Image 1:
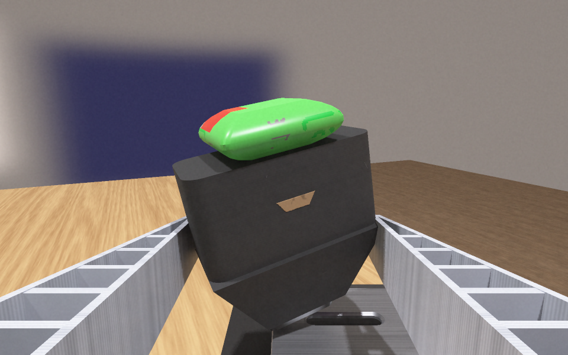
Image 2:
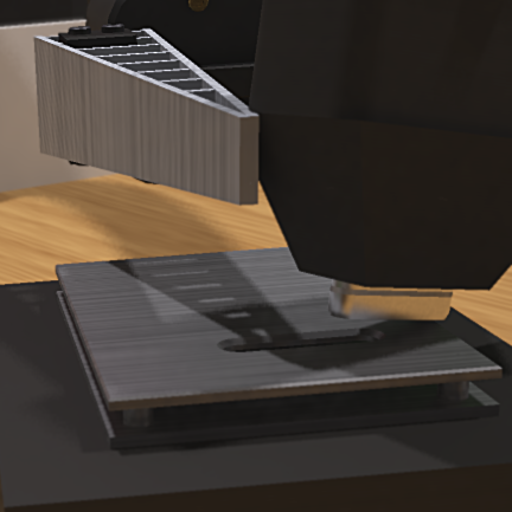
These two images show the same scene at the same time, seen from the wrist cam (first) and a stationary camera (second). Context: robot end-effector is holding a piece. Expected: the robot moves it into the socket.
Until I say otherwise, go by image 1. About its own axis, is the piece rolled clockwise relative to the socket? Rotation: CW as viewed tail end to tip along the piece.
no
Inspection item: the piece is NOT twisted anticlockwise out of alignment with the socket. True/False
False
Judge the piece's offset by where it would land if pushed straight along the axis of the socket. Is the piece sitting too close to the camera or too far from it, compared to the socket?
Too close
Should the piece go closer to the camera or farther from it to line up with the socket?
Farther
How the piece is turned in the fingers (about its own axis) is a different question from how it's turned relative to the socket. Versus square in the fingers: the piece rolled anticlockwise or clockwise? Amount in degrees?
anticlockwise, 24°
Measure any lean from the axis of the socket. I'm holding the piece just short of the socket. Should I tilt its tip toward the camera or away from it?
Toward the camera.
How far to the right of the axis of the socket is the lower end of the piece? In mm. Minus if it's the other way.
-15.8
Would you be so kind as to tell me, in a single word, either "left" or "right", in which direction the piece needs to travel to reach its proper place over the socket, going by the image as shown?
right
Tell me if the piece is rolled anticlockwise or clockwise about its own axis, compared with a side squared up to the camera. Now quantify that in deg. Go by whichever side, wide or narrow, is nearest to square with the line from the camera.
anticlockwise, 20°
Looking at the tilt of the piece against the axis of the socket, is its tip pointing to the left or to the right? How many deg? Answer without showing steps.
right, 9°
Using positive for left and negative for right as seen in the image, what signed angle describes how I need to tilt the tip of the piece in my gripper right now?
9°
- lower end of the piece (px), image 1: (300, 313)
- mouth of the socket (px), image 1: (344, 318)
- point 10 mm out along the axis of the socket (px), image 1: (345, 293)
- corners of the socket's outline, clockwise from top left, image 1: (306, 313), (378, 313), (383, 323), (307, 323)
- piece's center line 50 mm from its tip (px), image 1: (277, 186)
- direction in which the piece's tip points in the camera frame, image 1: [0.17, 0.94, 0.31]
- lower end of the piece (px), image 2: (388, 316)
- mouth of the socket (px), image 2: (301, 340)
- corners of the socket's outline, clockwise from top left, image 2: (220, 340), (370, 328), (383, 339), (228, 351)
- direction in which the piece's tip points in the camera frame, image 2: [-0.10, 0.97, 0.20]
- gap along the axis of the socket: 2.6 mm
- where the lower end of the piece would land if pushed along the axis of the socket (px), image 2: (387, 331)
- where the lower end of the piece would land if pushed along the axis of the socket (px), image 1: (300, 320)
